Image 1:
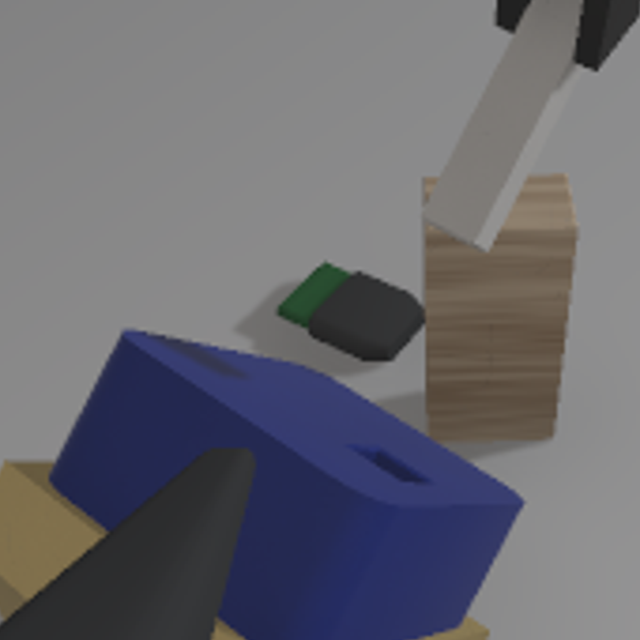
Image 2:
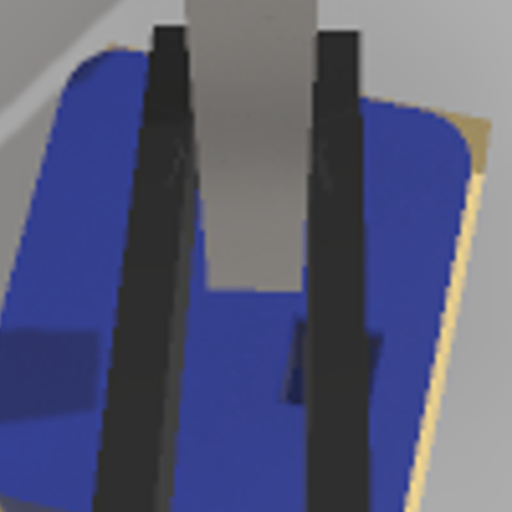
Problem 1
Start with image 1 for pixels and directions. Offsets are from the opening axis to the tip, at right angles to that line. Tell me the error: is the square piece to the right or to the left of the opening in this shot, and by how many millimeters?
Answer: To the left, 8 millimeters
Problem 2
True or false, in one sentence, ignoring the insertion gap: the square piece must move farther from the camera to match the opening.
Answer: False, it must not move farther from the camera.
